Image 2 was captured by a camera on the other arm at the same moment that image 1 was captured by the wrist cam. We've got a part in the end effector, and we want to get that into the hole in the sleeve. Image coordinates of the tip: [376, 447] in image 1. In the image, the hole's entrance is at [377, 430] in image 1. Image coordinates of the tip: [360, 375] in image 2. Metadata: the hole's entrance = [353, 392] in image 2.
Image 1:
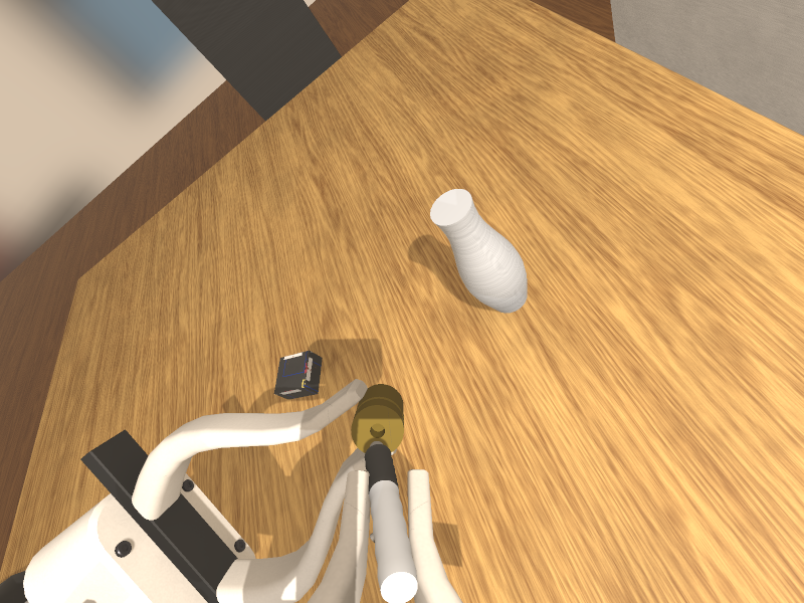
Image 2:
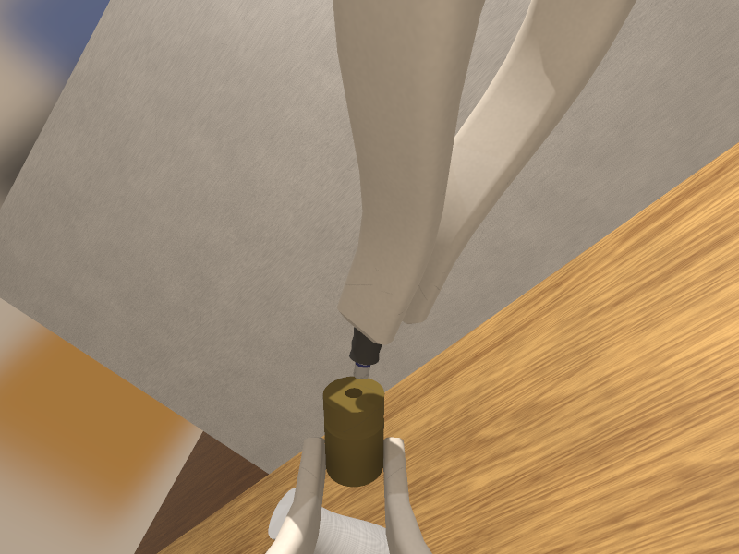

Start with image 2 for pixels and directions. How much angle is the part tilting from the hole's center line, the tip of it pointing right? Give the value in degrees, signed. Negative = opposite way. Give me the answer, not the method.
-10

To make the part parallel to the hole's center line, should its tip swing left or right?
right

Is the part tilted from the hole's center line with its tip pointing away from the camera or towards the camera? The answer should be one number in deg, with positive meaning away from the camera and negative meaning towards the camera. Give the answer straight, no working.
-3

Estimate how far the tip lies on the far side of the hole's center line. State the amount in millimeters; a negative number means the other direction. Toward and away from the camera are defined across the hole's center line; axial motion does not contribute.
-1.4

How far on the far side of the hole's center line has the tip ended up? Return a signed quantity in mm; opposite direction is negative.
-1.4

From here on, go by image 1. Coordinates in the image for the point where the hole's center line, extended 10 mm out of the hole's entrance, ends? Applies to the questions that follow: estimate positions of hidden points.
[375, 445]

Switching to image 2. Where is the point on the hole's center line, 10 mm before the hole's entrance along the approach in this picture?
[353, 357]

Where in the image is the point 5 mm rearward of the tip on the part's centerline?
[364, 357]

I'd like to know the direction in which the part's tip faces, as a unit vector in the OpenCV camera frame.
[-0.16, 0.95, 0.25]

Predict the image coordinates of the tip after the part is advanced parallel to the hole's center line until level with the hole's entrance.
[361, 396]

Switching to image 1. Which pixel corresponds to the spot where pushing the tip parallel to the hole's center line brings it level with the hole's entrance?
[377, 438]

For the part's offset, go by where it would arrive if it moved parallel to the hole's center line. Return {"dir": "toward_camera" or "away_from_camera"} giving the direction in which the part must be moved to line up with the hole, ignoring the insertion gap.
{"dir": "toward_camera"}

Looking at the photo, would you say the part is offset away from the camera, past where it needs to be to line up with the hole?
Yes

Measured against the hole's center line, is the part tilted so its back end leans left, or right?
right
